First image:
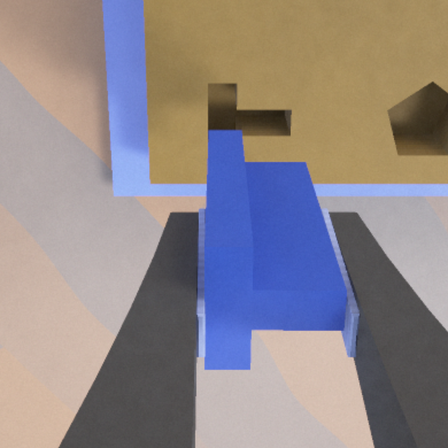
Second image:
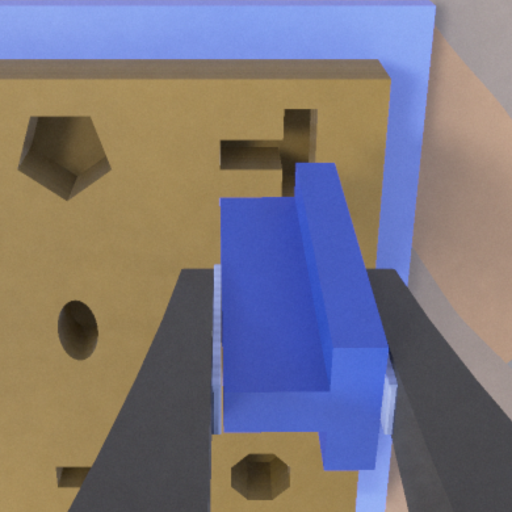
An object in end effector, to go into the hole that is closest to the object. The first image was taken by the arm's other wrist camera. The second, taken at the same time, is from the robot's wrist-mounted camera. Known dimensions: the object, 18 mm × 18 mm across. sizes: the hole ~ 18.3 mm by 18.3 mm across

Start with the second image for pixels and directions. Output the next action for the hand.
Tilt the object's rear end 4 deg to the near side, pivoting on its tip. Then slide it straight in.
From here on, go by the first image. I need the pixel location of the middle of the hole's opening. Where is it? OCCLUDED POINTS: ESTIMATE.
(249, 123)
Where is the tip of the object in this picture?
(256, 176)
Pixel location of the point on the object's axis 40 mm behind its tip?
(270, 279)
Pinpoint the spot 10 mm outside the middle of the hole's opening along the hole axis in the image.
(251, 140)
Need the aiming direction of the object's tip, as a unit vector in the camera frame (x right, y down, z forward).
[0.01, -0.36, 0.93]
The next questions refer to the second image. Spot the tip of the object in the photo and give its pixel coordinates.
(275, 213)
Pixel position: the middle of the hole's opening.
(268, 155)
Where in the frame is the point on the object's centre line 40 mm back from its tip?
(296, 366)
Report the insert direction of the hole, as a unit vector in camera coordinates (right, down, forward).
[0.00, -0.42, 0.91]
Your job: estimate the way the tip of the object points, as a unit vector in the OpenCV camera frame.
[-0.01, -0.49, 0.87]
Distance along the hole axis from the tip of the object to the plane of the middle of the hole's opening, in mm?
27.7 mm
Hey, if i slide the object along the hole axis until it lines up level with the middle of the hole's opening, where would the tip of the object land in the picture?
(267, 154)
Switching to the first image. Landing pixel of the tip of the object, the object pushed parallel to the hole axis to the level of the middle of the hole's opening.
(249, 123)
